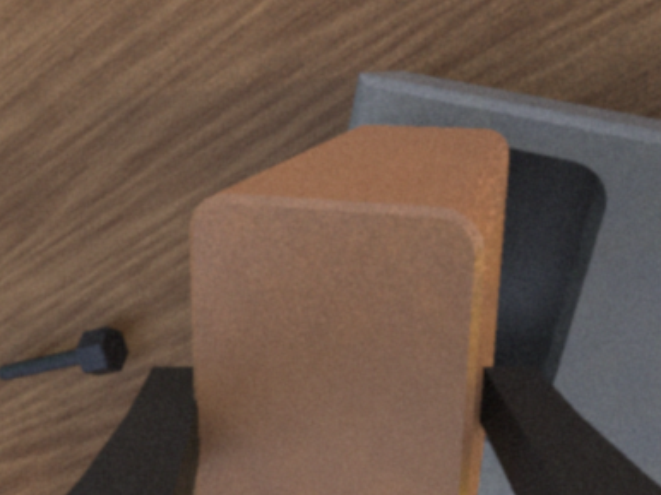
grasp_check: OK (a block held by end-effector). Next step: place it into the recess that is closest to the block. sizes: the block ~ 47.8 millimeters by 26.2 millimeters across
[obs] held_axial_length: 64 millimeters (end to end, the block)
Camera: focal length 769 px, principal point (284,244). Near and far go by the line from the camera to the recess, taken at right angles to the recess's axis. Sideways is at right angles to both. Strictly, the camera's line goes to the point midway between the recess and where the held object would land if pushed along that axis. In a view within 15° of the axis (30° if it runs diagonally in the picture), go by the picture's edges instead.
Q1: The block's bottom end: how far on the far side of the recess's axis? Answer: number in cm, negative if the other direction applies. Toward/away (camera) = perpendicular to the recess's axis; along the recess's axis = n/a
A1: -0.28
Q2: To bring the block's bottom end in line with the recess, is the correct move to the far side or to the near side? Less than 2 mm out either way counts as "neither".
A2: far side
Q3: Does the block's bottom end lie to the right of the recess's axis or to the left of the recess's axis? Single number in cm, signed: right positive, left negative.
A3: -1.11
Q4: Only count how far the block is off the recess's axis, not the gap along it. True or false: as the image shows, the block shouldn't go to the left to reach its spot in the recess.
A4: True
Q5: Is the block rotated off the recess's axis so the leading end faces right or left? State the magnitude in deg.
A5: 3° left
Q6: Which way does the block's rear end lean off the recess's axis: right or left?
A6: right
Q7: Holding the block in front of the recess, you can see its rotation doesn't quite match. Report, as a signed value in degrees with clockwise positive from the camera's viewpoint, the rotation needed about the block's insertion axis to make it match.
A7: +10 degrees
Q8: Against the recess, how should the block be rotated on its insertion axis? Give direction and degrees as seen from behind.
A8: Clockwise 10°
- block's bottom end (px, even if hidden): (419,269)
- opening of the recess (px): (478,296)
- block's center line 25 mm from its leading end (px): (393,318)
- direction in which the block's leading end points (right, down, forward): [0.30, -0.24, 0.92]
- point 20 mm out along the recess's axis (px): (464,332)
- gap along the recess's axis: 1.16 cm
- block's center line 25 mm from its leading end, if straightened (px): (385,313)
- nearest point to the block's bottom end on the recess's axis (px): (470,316)
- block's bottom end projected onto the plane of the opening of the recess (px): (430,253)
